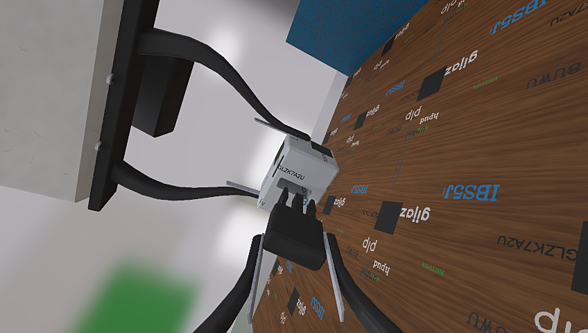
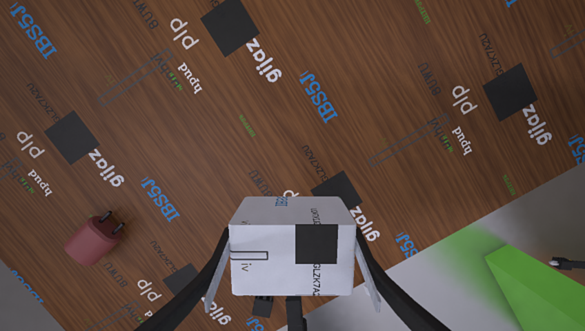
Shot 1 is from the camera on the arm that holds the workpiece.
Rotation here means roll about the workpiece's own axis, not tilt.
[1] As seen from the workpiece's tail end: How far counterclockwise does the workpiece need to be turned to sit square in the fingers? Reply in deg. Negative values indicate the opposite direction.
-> 27
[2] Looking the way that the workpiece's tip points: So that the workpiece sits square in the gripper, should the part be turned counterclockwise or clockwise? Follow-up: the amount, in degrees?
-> counterclockwise, 27°
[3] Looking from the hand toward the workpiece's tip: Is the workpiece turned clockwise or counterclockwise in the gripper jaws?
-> clockwise
